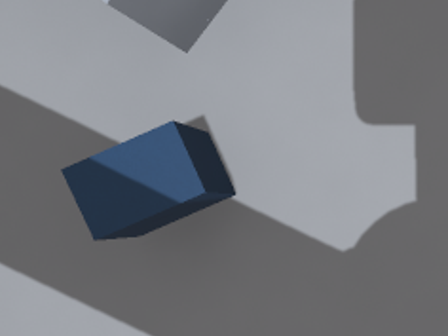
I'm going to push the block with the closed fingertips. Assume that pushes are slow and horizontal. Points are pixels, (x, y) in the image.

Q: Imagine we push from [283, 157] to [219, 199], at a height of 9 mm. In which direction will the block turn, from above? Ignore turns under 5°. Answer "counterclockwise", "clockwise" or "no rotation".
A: clockwise
